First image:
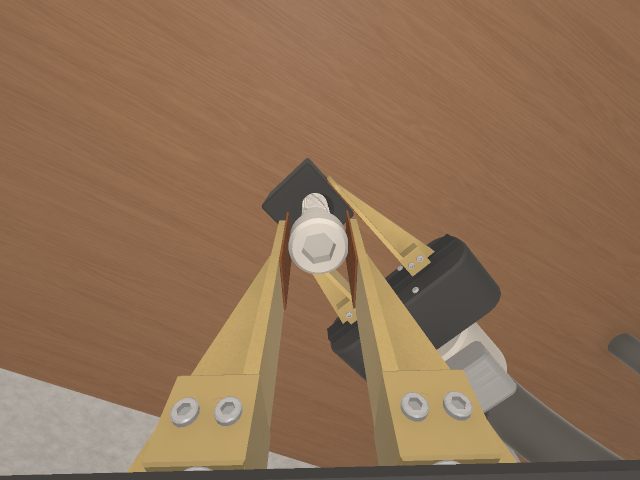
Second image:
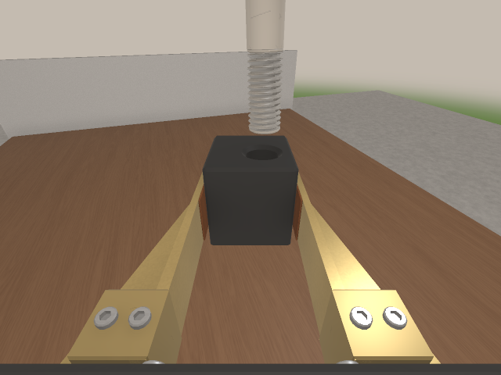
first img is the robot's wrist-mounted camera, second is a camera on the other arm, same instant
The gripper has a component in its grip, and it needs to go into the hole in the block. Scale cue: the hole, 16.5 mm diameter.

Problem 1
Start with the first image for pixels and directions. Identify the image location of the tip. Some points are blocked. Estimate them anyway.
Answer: (314, 205)
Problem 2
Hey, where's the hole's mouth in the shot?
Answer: (318, 208)
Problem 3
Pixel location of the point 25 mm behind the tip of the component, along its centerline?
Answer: (315, 216)
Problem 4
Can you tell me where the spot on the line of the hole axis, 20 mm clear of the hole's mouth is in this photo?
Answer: (319, 216)
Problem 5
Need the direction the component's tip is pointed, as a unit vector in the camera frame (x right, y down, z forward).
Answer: [-0.04, -0.35, 0.94]
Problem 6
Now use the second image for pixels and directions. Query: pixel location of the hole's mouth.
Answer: (262, 151)
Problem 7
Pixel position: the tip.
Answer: (264, 129)
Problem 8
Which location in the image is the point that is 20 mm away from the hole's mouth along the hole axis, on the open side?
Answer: (263, 110)
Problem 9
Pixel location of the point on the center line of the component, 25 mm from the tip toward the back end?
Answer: (264, 74)
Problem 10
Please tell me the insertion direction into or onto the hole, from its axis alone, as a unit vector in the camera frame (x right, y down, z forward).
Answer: [0.00, 0.86, 0.50]
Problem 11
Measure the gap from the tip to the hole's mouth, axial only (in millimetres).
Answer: 9.8 mm
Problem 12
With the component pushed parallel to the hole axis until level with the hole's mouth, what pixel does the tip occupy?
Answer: (263, 148)
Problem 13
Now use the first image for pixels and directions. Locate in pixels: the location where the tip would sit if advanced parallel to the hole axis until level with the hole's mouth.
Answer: (314, 202)
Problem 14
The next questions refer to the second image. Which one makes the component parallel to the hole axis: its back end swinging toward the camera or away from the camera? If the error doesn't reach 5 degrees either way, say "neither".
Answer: neither
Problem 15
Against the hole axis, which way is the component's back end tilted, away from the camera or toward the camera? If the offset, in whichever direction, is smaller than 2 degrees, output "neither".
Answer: neither
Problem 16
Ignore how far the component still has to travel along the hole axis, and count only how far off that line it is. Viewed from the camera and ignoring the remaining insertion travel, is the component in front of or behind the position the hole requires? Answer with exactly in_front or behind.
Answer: behind
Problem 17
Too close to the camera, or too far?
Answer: Too far.
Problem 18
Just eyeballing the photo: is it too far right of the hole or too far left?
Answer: It's too far right.
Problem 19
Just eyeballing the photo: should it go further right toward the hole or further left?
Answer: It should go further left.
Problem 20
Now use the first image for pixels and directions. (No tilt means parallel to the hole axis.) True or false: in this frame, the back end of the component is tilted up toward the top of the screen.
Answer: False
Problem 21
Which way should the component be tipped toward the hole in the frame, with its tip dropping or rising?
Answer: dropping
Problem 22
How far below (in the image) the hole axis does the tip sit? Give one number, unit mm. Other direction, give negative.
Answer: -4.6
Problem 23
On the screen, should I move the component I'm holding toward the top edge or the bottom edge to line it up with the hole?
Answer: bottom
